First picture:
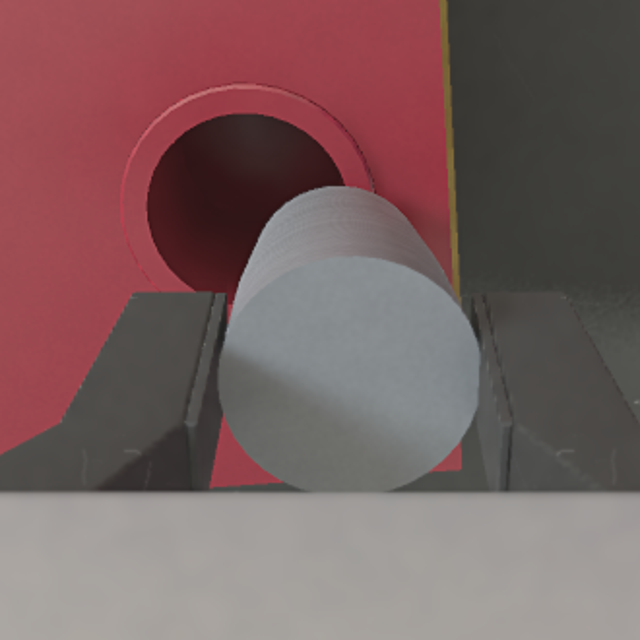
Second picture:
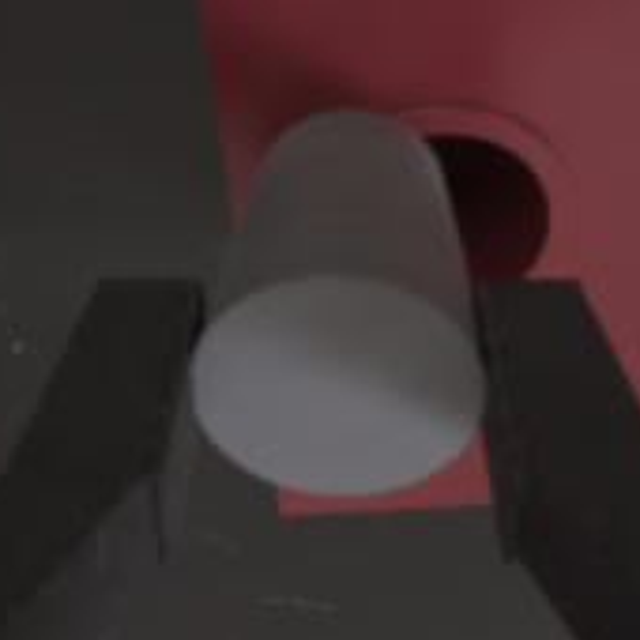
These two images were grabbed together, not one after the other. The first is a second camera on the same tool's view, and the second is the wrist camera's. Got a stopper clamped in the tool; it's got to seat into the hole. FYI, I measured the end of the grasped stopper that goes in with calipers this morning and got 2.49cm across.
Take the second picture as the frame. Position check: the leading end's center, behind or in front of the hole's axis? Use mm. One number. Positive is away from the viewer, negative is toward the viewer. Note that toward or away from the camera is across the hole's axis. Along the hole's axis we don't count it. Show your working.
The second picture: leading end at (350, 192), hole at (444, 228)
The first picture: leading end at (338, 267), hole at (248, 213)
Let g be the gap along the axis, d the offset away from the second picture's camera, and s the offset to the right in the second picture
s ≈ -10.6 mm
In the second picture it looks -5.7 mm out along the axis: 0.54 g + 0.84 d + 0.06 s = -5.7
In the first picture it looks 3.9 mm out along the axis: 0.32 g - 0.88 d + 0.34 s = 3.9
Solving: g = 2.5 mm, d = -7.6 mm
=> -7.6
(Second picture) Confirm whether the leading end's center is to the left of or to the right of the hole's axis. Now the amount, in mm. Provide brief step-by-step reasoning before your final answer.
Leading end at (350, 192), hole at (444, 228)
Gap along the axis ≈ 2.4 mm
Pushed straight in, it lands at (350, 181)
Its miss has a component of 89.4 px to the left
Scale that way ≈ 8.41 px/mm
Offset = 89.4 / 8.41 = 10.6 mm
=> 10.6 mm left
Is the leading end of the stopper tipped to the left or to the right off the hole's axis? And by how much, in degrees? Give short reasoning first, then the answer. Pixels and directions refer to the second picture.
Leading end at (350, 192)
30 mm back along its center line: (339, 364)
If it were straight, that would be at (352, 358)
The difference has a component of 14.2 px to the left
At about 10.81 px/mm, that's 14.2 / 10.81 = 1.3 mm
Its tail end leans asin(1.3 / 30) = 2° that way, so its leading end points to the right
=> 2 degrees right
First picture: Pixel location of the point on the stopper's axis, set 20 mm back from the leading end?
(344, 327)
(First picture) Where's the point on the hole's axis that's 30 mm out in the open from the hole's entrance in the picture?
(225, 304)
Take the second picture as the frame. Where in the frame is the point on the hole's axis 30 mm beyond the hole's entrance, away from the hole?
(468, 393)
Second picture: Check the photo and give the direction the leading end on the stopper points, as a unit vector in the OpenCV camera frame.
[0.04, -0.58, 0.81]
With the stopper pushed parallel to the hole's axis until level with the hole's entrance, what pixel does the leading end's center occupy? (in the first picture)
(338, 261)
